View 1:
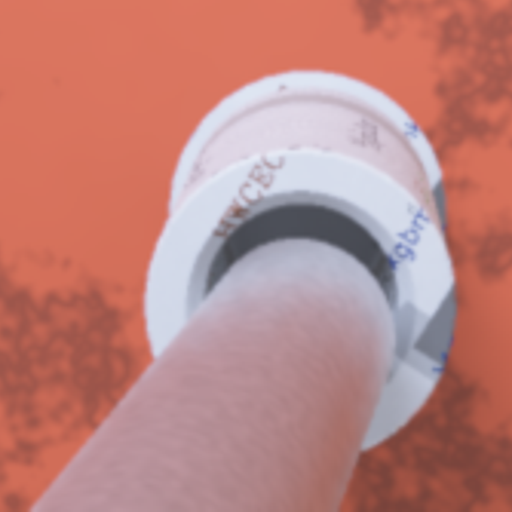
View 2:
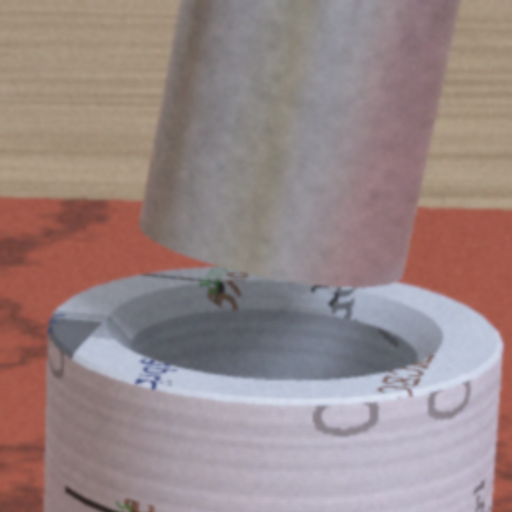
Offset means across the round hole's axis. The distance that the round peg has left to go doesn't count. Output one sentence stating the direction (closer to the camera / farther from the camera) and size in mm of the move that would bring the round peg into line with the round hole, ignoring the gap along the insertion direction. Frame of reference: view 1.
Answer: Move it 1.3 mm closer to the camera.
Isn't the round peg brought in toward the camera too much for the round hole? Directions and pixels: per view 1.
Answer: No
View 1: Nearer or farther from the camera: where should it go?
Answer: nearer
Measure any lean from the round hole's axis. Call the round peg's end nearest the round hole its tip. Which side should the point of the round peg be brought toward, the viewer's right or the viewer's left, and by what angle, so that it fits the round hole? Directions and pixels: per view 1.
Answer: The viewer's left, 9°
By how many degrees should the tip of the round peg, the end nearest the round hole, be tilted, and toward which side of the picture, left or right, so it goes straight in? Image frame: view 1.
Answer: 9° to the left
